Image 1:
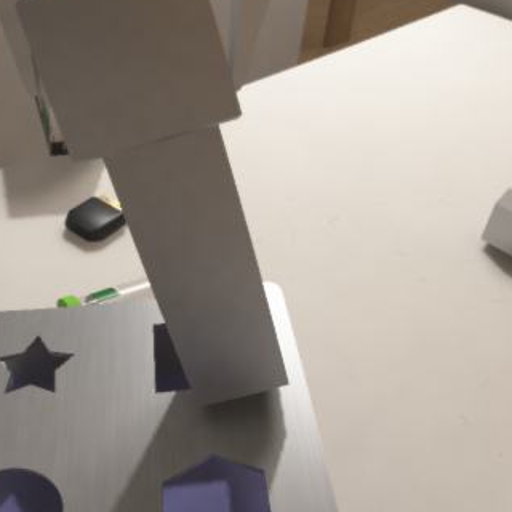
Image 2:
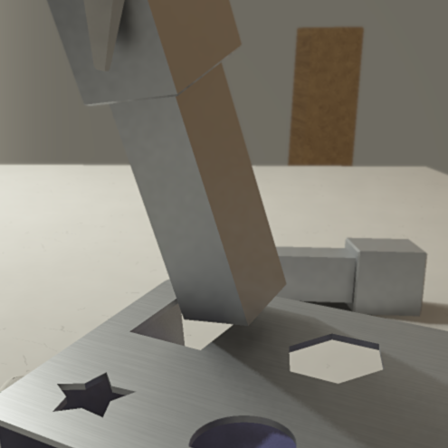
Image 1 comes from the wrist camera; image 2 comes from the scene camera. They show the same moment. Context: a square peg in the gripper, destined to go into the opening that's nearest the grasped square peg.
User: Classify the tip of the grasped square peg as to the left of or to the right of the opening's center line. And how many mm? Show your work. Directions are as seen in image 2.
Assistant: Tip at [234, 301], opening at [188, 322]
Gap along the axis ≈ 5.5 mm
Pushed straight in, it lands at [236, 316]
Its miss has a component of 48.1 px to the right
Scale that way ≈ 2.93 px/mm
Offset = 48.1 / 2.93 = 16.4 mm
=> right, 16.4 mm

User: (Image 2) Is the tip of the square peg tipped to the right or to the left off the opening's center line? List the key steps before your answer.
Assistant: Tip at [234, 301]
50 mm back along its center line: [193, 173]
If it were straight, that would be at [223, 164]
The difference has a component of 31.0 px to the left
At about 3.15 px/mm, that's 31.0 / 3.15 = 9.8 mm
Its rear end leans asin(9.8 / 50) = 11° that way, so its tip points to the right
=> right

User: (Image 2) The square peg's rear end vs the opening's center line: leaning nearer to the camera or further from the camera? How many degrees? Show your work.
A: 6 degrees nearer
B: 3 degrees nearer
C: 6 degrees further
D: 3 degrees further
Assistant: If it were straight, the square peg would be seen about 64° from end-on
It's seen about 61° from end-on
Its rear end leans 64 - 61 = 3° nearer to the camera, so its tip points further from the camera
=> B

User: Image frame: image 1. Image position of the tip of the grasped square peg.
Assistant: [238, 365]

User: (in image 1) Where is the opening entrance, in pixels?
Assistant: [200, 351]

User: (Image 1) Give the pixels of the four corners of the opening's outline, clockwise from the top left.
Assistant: [152, 324], [240, 312], [252, 380], [154, 393]

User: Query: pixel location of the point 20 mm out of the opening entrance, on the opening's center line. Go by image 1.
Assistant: [193, 310]

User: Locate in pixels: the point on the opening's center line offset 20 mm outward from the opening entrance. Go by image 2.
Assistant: [183, 270]

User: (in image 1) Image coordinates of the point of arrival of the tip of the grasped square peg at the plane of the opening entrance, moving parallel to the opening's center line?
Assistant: [239, 376]
